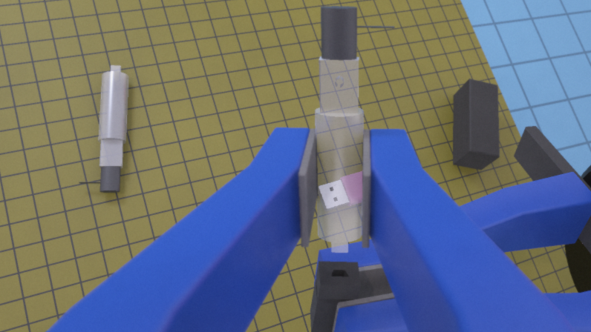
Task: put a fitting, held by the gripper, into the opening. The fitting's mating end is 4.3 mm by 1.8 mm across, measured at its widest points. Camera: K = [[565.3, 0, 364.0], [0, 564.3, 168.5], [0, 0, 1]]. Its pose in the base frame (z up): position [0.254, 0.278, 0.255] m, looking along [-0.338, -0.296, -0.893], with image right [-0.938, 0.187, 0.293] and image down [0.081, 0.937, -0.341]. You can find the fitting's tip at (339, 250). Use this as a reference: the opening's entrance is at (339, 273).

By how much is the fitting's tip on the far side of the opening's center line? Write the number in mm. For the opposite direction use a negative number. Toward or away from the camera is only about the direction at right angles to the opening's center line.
-0.4
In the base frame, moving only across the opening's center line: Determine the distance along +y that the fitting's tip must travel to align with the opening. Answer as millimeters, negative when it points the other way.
0.1
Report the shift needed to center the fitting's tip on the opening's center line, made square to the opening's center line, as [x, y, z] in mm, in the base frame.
[-1.2, 0.1, 0.1]
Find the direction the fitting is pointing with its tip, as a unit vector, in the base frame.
[-0.05, 0.74, -0.68]
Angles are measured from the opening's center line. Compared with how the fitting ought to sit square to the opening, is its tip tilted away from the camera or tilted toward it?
Toward it
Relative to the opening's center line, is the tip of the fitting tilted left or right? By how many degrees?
right, 10 degrees
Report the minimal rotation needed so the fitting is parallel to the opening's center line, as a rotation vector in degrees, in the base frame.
[-18, -3, -2]
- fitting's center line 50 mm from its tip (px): (339, 57)
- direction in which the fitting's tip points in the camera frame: [-0.01, 0.92, 0.40]
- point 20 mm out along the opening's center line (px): (350, 220)
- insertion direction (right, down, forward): [-0.17, 0.76, 0.63]
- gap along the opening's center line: 9.0 mm
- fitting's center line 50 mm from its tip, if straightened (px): (374, 84)
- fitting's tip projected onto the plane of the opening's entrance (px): (335, 273)
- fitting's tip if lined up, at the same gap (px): (344, 250)
